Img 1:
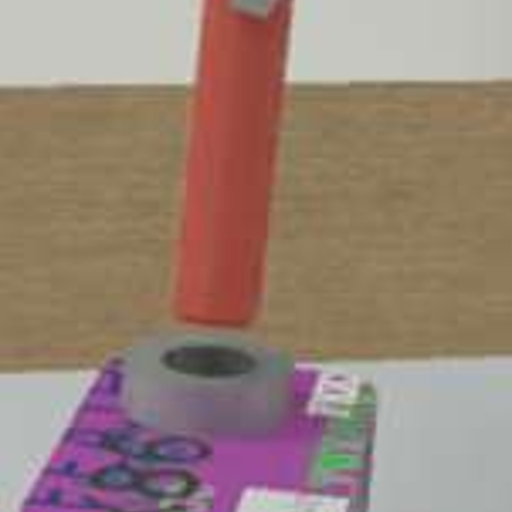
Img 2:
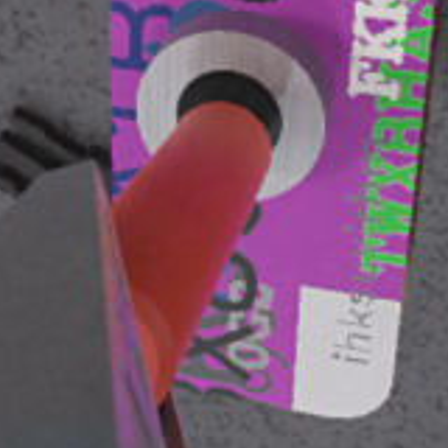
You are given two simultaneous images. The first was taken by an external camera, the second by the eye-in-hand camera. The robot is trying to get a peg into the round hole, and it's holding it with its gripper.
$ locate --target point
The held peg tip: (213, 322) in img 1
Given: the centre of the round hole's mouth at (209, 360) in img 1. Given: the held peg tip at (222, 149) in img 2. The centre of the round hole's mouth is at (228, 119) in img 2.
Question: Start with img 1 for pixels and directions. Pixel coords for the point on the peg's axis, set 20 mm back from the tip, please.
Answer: (228, 188)

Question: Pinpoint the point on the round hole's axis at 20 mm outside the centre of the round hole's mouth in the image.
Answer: (216, 232)

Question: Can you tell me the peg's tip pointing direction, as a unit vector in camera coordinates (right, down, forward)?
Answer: [-0.09, 0.97, 0.24]

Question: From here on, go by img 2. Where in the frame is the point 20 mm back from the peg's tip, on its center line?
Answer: (191, 198)

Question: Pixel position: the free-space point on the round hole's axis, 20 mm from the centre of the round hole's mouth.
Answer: (195, 195)

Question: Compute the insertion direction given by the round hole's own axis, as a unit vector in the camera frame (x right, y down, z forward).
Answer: [0.29, -0.41, 0.87]

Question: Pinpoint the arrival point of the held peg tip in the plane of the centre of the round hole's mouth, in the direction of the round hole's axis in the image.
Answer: (232, 126)

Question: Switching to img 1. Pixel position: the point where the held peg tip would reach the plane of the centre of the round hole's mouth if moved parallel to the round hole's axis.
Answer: (211, 363)

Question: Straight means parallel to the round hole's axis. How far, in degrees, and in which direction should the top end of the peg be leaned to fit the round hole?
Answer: 3° to the left

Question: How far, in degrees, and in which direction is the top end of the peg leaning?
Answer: 3° to the right

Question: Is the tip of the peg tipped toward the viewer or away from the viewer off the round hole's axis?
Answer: Toward

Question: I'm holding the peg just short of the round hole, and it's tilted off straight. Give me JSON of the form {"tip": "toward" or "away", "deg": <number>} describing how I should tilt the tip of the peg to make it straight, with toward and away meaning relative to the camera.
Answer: {"tip": "away", "deg": 12}

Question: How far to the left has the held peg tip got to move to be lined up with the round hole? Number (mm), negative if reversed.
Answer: 0

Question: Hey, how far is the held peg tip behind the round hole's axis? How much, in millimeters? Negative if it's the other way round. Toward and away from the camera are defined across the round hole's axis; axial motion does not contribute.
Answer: -1

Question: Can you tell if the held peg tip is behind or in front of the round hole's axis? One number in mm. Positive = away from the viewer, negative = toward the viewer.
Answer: -1

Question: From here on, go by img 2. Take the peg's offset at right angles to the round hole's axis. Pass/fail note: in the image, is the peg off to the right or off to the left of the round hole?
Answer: Off to the right
